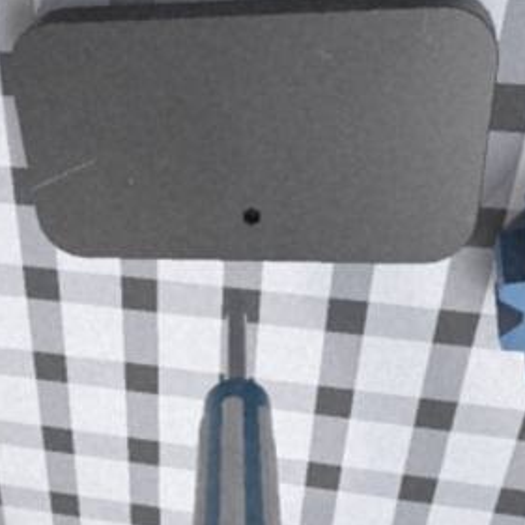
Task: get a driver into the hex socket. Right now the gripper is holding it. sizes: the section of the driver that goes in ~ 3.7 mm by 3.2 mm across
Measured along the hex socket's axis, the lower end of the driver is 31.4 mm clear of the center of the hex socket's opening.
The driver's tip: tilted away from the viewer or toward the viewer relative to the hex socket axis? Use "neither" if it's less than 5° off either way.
away
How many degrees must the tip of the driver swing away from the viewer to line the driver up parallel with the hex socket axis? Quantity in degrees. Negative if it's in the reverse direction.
-11
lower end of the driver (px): (236,297)
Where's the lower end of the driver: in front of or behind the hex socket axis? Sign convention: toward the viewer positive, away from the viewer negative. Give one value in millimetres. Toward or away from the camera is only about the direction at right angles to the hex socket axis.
-1
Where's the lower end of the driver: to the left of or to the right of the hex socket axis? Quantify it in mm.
2 mm right
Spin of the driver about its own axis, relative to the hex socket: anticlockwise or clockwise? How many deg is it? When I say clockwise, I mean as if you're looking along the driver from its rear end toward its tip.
Unclear from this view: probably between 25° clockwise and 3° anticlockwise. A closer look or another angle would help.
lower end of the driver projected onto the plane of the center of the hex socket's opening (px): (258,225)
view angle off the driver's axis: 22°
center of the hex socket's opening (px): (251,216)
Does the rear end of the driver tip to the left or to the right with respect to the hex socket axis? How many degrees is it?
6° right
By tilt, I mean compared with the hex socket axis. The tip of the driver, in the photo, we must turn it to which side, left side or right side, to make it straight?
right
